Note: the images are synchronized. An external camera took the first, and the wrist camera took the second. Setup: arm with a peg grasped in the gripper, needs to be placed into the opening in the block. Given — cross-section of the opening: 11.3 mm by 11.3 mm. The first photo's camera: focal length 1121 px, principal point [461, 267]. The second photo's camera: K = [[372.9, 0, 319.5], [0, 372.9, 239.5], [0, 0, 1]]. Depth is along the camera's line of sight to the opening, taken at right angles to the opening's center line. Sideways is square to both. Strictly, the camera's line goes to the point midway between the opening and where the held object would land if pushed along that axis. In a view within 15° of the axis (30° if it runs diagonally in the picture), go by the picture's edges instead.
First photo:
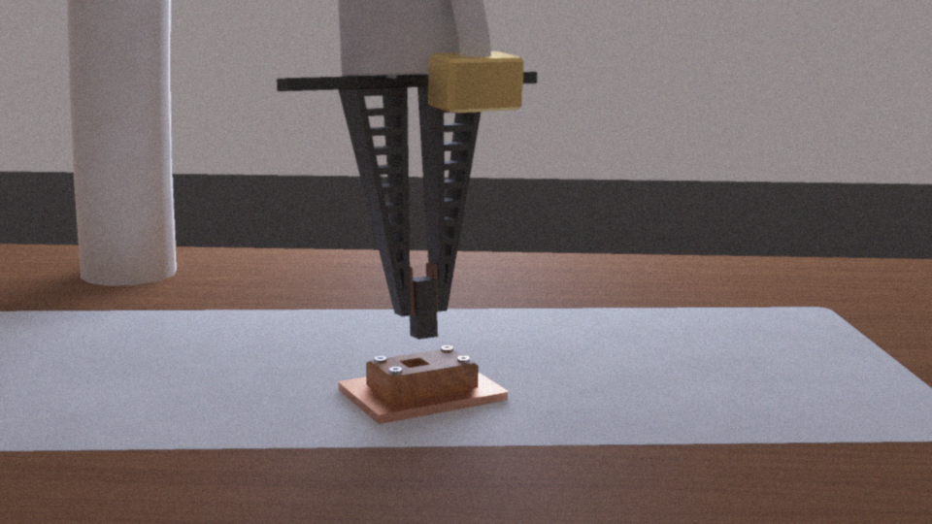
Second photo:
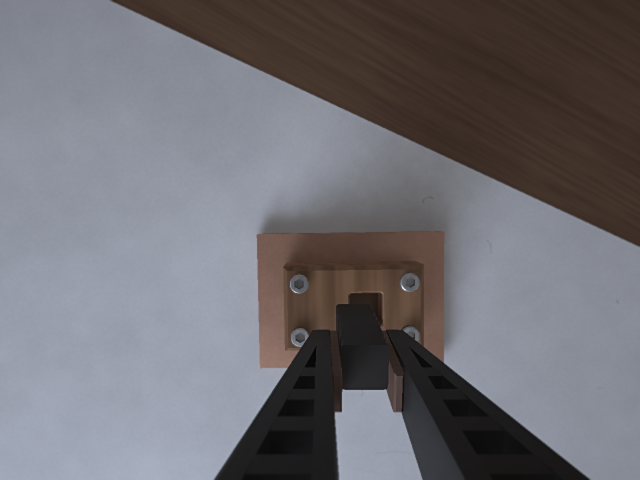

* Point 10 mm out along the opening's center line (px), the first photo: [414, 343]
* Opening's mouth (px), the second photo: [366, 309]
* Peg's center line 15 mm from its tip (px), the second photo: [358, 342]
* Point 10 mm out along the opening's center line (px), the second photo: [370, 317]
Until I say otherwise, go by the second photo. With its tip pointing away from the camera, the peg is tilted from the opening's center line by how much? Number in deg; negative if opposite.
-5
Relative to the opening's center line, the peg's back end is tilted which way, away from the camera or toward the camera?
Away
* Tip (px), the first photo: [424, 336]
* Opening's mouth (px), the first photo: [414, 362]
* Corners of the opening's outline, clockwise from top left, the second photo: [349, 293], [382, 292], [383, 325], [349, 326]
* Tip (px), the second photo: [353, 321]
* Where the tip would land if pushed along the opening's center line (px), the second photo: [350, 311]
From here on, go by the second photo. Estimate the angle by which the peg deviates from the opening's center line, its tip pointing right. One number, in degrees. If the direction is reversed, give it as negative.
2
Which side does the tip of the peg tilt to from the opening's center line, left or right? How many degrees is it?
2 deg right
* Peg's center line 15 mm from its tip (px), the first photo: [422, 306]
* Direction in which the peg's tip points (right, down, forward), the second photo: [0.00, -0.15, 0.99]
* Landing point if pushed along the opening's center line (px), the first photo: [424, 360]
